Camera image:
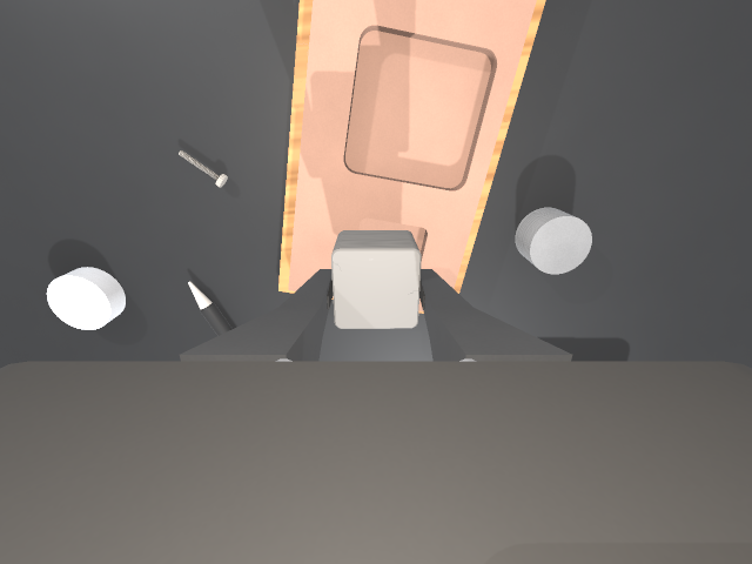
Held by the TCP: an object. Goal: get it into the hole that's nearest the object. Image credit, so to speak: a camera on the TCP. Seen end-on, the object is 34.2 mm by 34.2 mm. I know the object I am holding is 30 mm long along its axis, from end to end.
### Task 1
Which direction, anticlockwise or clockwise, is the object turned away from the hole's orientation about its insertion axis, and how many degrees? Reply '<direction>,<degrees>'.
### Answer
anticlockwise,10
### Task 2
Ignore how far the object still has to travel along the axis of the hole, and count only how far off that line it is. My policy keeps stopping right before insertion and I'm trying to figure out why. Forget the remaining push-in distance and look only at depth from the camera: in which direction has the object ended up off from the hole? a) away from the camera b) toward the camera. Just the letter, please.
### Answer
b
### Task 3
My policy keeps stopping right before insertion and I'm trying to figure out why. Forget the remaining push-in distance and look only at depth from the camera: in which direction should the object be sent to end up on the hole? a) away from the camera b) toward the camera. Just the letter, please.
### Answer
a
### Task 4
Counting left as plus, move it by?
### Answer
-6.9 mm
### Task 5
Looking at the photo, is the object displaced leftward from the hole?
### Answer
Yes
